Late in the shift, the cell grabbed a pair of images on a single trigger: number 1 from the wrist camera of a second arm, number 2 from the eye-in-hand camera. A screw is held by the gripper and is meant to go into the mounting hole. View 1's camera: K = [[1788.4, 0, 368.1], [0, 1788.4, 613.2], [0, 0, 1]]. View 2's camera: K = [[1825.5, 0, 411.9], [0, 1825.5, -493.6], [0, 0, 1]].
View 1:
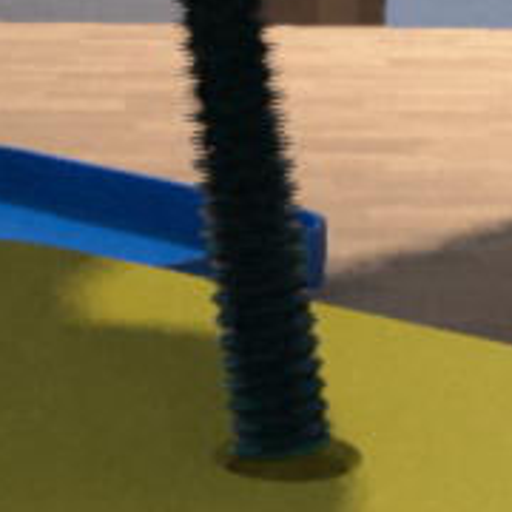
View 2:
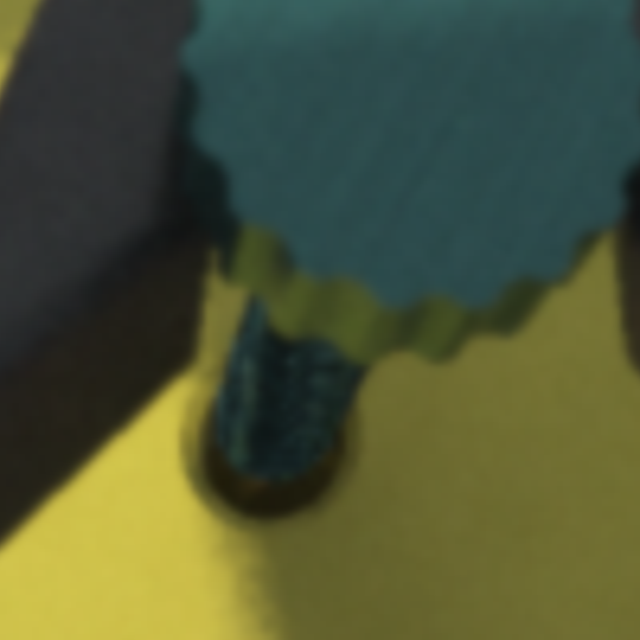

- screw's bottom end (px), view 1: [283, 448]
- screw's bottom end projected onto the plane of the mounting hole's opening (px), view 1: [283, 458]
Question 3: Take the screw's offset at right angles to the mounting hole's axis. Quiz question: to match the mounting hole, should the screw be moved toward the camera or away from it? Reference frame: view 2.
Toward it
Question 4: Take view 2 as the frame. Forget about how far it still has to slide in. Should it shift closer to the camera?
Yes
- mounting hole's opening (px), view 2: [271, 433]
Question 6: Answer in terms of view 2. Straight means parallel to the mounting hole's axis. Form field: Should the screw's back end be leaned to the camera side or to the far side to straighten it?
The back end should be leaned 7° to the far side.
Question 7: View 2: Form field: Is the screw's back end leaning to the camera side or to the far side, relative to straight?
The back end leans 7° to the camera side.
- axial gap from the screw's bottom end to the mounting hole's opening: 0.1 cm
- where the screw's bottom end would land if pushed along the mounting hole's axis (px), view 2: [275, 420]
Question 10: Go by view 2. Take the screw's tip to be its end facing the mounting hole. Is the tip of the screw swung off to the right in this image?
No.
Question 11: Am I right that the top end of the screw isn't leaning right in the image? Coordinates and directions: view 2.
No
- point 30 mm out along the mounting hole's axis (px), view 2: [236, 237]
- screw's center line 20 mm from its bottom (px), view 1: [246, 183]
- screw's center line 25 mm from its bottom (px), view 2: [323, 297]
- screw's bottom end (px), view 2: [274, 416]
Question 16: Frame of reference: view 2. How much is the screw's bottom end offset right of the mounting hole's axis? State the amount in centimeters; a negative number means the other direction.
0.0
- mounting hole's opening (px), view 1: [287, 455]
